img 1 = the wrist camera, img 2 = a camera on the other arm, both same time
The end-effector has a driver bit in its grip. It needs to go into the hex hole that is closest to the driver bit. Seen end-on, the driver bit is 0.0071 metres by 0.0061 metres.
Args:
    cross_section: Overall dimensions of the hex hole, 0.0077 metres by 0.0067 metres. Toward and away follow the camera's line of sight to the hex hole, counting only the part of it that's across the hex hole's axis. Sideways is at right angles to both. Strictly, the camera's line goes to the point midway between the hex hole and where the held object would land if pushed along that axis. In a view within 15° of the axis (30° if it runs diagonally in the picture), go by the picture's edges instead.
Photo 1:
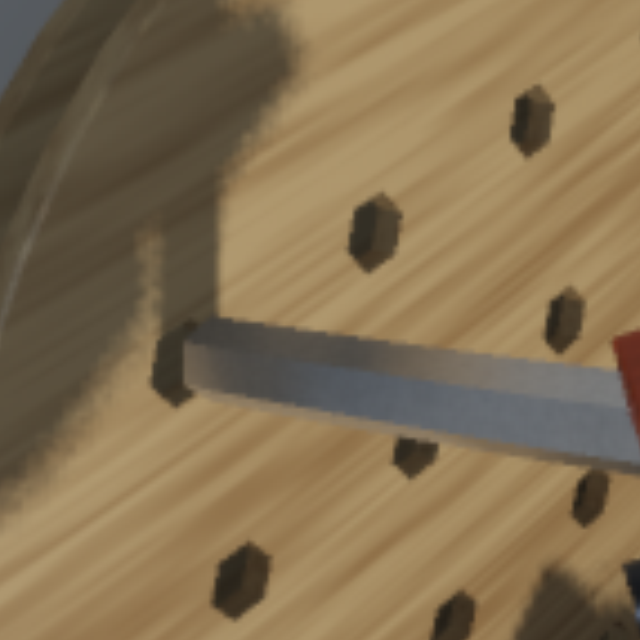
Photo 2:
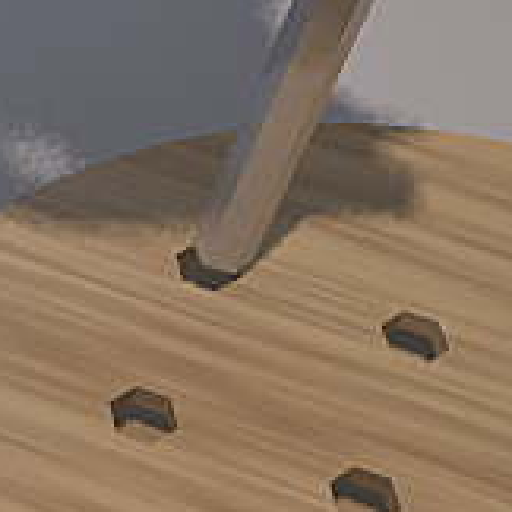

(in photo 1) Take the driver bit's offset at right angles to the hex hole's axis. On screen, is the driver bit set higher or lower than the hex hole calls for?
higher

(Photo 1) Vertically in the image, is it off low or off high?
High

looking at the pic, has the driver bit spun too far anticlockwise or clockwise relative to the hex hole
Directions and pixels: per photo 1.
anticlockwise

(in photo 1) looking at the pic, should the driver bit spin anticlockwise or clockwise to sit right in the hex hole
clockwise

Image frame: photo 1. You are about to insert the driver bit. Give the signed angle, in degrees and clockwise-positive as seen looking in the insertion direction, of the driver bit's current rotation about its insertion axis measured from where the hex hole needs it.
-7.6°

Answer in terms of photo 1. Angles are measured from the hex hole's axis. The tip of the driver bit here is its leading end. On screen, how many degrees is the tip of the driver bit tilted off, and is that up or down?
6.4°, down

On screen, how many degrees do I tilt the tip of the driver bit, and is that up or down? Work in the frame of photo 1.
6.4°, up
